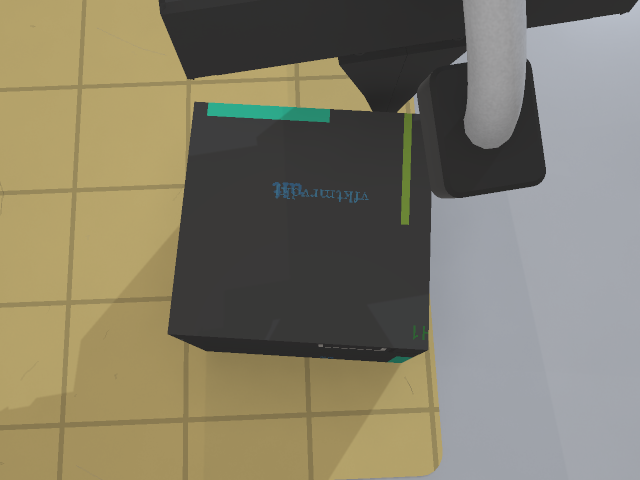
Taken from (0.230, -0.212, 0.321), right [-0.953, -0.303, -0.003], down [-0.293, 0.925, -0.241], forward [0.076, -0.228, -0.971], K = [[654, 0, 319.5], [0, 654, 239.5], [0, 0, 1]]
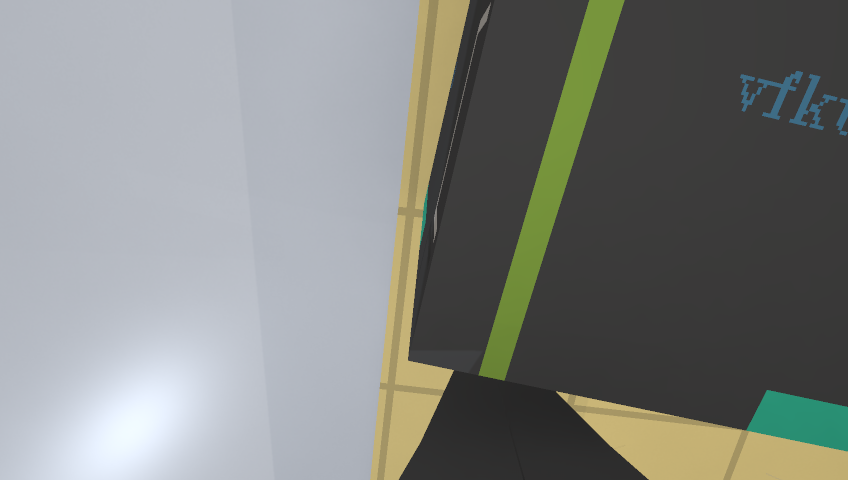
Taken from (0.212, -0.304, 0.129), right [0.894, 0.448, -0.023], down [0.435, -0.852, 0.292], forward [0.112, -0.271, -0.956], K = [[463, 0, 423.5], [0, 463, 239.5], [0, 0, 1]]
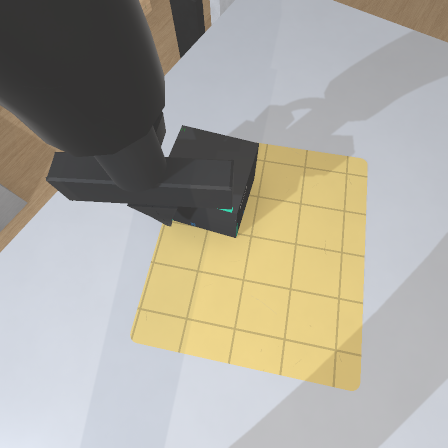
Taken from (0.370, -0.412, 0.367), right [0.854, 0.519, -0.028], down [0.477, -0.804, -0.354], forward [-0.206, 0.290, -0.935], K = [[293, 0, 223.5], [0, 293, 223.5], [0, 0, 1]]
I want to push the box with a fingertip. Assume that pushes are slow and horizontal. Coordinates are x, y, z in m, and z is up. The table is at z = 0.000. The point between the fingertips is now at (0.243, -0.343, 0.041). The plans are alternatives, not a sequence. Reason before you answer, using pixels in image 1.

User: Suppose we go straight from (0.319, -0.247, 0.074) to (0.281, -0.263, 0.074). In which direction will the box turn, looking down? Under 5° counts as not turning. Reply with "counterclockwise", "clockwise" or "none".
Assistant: Center of mass: (308, 245)
Path: (133, 243) to (238, 234)
Looking along the push, its line passes 0.001 m right of the center of mass.
That leaves almost no lever to turn it.
Answer: none

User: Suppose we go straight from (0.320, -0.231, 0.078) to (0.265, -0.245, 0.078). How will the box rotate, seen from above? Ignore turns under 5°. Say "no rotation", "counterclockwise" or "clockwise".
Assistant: Center of mass: (308, 245)
Path: (110, 279) to (261, 288)
Looking along the push, its line passes 0.026 m right of the center of mass.
Pushing on the right turns it counterclockwise.
Answer: counterclockwise

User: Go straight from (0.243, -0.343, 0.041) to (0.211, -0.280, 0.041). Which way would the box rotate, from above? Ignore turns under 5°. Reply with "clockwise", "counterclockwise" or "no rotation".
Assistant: Center of mass: (308, 245)
Path: (381, 114) to (411, 263)
Looking along the push, its line passes 0.043 m left of the center of mass.
Pushing on the left turns it clockwise.
Answer: clockwise
